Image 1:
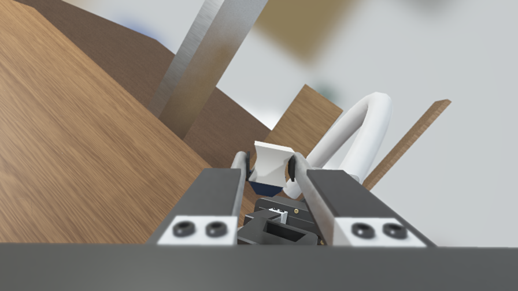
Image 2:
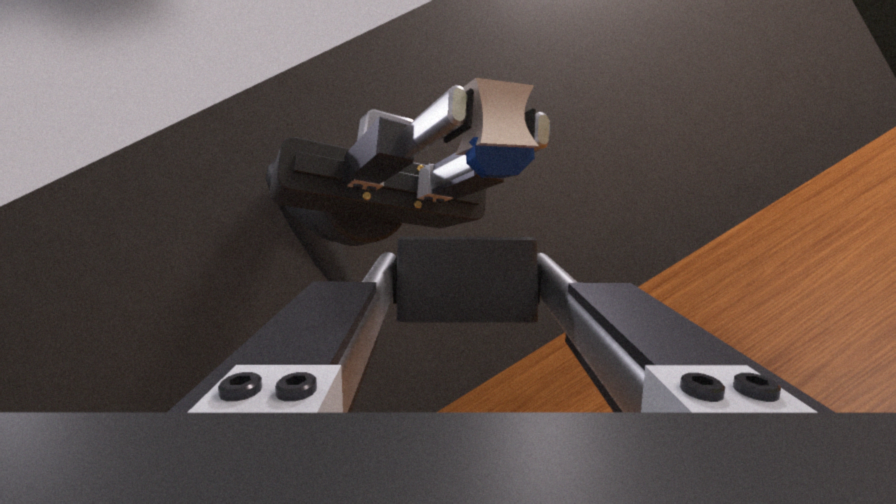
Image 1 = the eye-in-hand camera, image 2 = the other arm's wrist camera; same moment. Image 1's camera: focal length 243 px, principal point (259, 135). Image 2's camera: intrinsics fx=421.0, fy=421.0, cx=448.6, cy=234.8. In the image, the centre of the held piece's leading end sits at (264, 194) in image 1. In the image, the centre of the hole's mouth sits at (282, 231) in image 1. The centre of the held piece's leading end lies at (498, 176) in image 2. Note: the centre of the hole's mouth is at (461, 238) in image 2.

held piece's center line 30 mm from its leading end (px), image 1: (272, 151)
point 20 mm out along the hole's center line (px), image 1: (286, 203)
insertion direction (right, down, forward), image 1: [-0.10, 0.99, 0.12]
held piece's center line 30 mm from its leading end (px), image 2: (492, 99)
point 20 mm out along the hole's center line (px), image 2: (461, 185)
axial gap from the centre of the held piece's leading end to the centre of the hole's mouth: 24.7 mm
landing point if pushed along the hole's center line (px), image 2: (498, 240)
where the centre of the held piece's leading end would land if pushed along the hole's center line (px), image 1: (260, 228)
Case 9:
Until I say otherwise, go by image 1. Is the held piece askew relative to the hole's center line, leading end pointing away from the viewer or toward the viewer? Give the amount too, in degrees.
toward, 1.8°
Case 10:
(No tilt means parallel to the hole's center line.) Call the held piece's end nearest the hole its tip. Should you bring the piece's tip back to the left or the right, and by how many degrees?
The right, 5.4°
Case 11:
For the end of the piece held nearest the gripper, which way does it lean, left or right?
right
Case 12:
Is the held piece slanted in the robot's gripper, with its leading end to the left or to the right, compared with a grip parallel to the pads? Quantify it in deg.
left, 10.4°
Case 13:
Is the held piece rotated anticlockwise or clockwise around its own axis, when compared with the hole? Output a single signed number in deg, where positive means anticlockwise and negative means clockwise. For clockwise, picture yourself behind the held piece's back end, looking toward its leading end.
26.0
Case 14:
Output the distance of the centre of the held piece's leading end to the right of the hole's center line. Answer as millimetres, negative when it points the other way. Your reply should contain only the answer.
-15.6
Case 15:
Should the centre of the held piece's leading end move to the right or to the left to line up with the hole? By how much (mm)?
right, 15.6 mm
